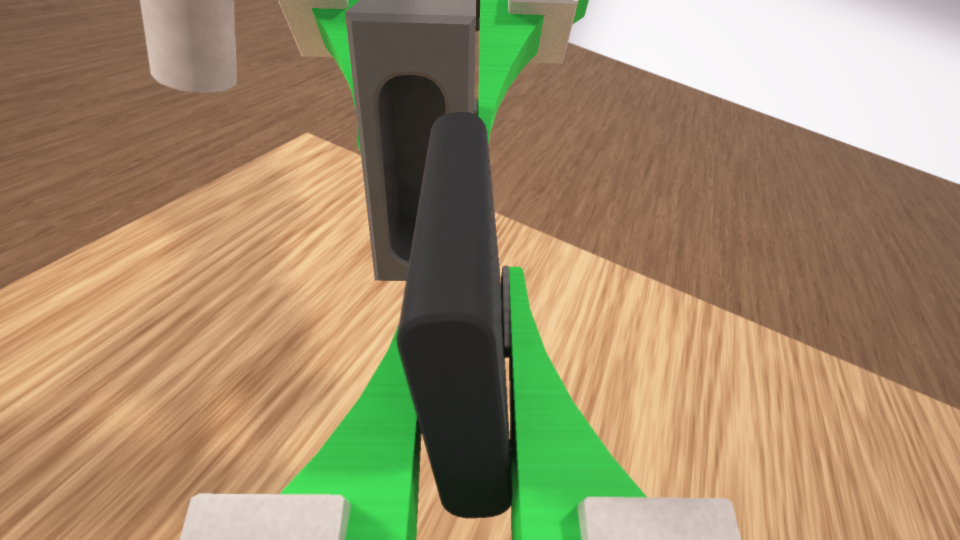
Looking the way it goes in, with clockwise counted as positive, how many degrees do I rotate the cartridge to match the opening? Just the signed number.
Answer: +7
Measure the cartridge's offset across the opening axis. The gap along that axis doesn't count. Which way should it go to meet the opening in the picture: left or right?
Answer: Left
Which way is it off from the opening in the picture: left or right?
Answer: Right
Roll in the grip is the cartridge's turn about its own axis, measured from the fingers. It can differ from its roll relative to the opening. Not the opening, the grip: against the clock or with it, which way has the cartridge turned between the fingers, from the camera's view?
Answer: against
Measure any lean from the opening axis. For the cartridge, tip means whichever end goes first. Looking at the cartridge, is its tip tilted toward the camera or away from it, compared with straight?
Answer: toward
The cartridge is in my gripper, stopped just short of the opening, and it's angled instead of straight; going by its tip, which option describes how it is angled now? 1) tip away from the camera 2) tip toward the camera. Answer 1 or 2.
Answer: 2
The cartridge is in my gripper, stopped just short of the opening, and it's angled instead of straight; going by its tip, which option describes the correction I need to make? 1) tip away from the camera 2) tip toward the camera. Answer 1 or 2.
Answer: 1
